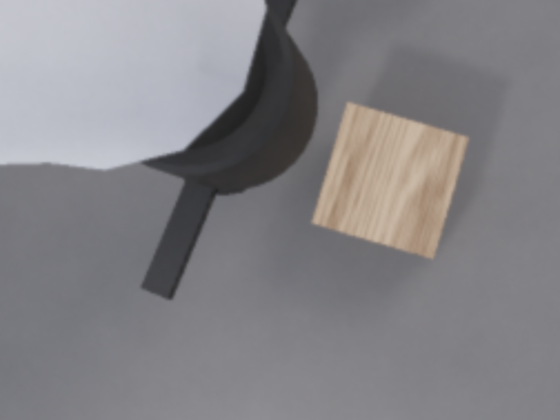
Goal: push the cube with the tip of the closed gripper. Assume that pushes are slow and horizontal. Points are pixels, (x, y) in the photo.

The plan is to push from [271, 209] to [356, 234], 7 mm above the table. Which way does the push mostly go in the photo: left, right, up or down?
right

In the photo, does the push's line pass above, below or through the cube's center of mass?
Below it

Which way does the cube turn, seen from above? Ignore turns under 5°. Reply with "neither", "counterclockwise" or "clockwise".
counterclockwise
